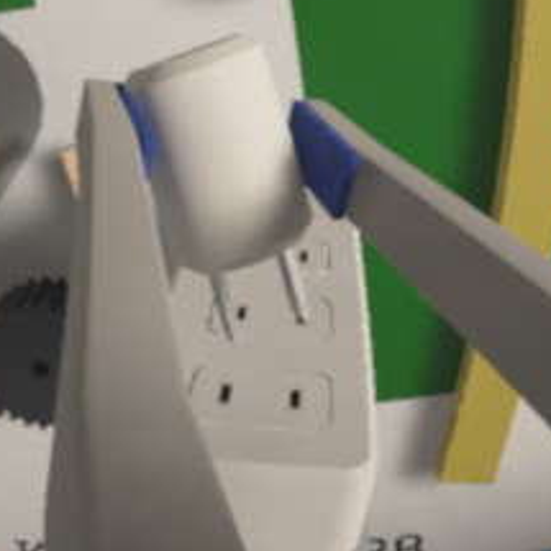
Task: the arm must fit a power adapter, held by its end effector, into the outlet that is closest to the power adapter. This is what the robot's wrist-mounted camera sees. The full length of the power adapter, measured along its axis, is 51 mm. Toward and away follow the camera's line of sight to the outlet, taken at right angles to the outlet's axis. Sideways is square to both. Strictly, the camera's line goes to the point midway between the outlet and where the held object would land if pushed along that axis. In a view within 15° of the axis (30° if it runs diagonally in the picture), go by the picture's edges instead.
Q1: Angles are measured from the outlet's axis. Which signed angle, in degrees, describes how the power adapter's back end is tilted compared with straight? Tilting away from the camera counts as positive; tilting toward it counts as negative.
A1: +6°
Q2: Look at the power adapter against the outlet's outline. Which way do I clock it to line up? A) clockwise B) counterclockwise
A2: A
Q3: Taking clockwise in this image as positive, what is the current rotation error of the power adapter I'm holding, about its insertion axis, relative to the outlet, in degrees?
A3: -22°
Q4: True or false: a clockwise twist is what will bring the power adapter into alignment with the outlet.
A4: True
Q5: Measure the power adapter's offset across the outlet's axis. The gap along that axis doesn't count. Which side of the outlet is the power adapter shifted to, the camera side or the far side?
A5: The far side, 1.8 mm.
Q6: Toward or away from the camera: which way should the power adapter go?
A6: Toward the camera
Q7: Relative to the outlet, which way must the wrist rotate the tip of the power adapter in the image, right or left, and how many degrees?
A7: Left, 21 degrees
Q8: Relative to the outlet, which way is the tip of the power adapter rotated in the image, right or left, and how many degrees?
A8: Right, 21 degrees
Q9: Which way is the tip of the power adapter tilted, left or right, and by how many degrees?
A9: Right, 21 degrees
